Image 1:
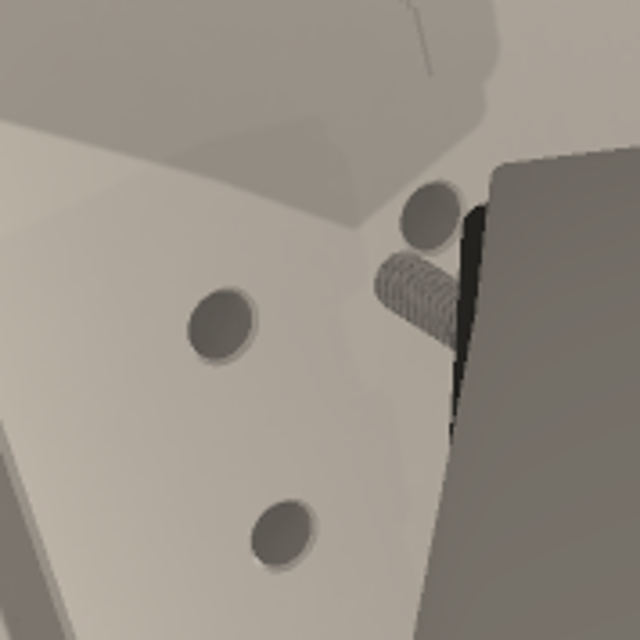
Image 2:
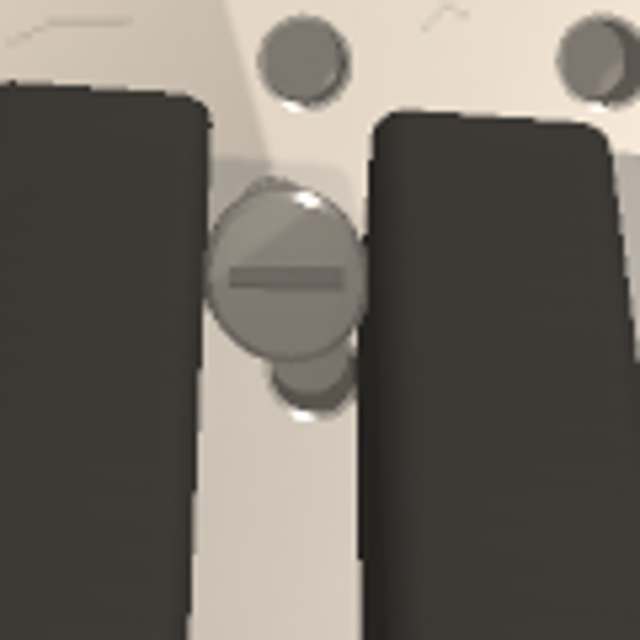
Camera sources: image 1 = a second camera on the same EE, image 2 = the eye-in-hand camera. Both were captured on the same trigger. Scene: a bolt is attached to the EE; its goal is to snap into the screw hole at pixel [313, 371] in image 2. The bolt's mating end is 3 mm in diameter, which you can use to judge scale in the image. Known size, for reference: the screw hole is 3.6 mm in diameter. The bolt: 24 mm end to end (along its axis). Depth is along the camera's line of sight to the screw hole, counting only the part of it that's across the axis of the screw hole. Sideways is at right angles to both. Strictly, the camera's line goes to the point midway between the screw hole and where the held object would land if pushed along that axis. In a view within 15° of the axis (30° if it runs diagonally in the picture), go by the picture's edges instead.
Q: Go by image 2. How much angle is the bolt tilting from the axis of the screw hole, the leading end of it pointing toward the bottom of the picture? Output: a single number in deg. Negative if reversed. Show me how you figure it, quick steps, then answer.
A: Leading end at (274, 211)
20 mm back along its center line: (284, 264)
If it were straight, that would be at (286, 251)
The difference has a component of 13.3 px toward the bottom of the picture
At about 29.47 px/mm, that's 13.3 / 29.47 = 0.5 mm
Its rear end leans asin(0.5 / 20) = 1° that way, so its leading end points toward the top of the picture
So: -1
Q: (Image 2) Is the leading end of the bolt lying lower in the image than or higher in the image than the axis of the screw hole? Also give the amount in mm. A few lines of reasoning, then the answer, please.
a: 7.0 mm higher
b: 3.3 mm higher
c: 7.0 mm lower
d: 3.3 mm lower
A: Leading end at (274, 211), screw hole at (313, 371)
Gap along the axis ≈ 6.2 mm
Pushed straight in, it lands at (271, 201)
Its miss has a component of 169.5 px toward the top of the picture
Scale that way ≈ 24.37 px/mm
Offset = 169.5 / 24.37 = 7.0 mm
So: a
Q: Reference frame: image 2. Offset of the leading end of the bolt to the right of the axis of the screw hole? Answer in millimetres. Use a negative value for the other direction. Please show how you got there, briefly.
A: Leading end at (274, 211), screw hole at (313, 371)
Gap along the axis ≈ 6.2 mm
Pushed straight in, it lands at (271, 201)
Its miss has a component of 37.7 px left
Scale that way ≈ 23.63 px/mm
Offset = 37.7 / 23.63 = 1.6 mm
So: -1.6
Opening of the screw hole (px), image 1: (223, 326)
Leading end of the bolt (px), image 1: (398, 279)
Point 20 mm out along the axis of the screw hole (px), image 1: (441, 473)
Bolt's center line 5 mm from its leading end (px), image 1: (452, 313)
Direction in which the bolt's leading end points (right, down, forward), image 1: [-0.52, -0.37, 0.77]
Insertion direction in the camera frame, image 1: [-0.54, -0.36, 0.76]
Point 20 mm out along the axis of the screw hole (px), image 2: (330, 434)
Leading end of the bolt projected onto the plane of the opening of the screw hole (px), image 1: (332, 240)
